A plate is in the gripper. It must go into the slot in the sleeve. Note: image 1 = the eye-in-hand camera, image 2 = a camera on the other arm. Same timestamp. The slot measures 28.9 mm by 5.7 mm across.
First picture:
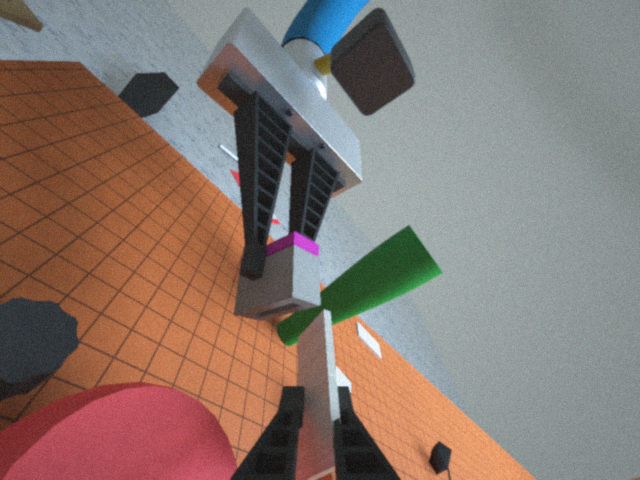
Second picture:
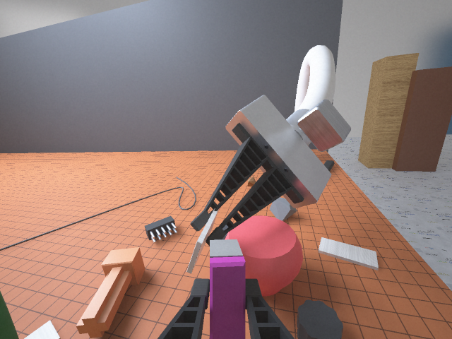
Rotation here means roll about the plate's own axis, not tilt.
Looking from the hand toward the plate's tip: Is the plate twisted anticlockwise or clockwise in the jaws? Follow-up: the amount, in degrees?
clockwise, 29°
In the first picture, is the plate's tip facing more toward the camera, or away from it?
away
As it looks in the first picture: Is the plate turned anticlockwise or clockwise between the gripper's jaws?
clockwise
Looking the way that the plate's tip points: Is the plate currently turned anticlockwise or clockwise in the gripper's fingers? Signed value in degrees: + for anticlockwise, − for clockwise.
-29
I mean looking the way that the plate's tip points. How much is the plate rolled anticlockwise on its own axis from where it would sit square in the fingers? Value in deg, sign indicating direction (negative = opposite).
-29
